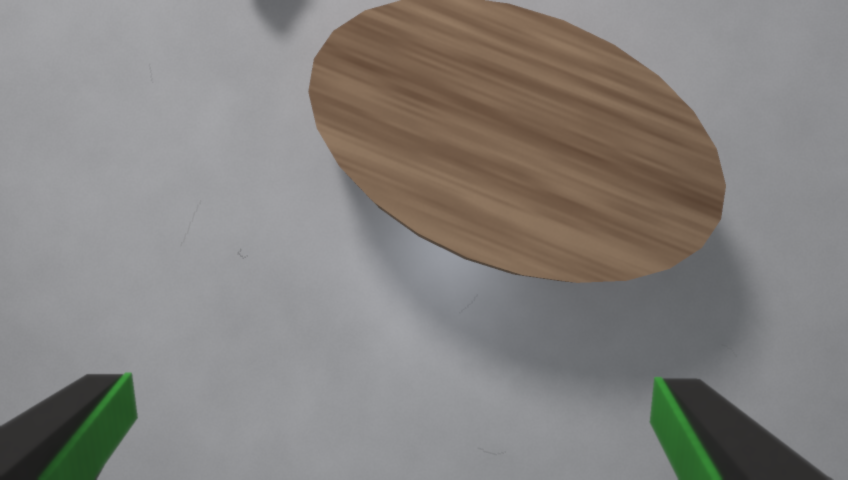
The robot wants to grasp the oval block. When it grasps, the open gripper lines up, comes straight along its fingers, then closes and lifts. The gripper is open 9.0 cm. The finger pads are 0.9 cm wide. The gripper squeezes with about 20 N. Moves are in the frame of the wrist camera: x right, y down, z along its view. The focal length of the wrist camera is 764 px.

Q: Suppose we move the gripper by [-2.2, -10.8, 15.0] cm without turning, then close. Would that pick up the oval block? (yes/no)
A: no

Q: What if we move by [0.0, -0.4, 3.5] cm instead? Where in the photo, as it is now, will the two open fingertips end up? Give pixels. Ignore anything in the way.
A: [195, 346] and [603, 349]

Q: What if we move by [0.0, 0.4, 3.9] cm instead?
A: [200, 379] and [600, 382]

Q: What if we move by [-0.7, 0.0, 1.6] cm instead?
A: [132, 378] and [592, 382]
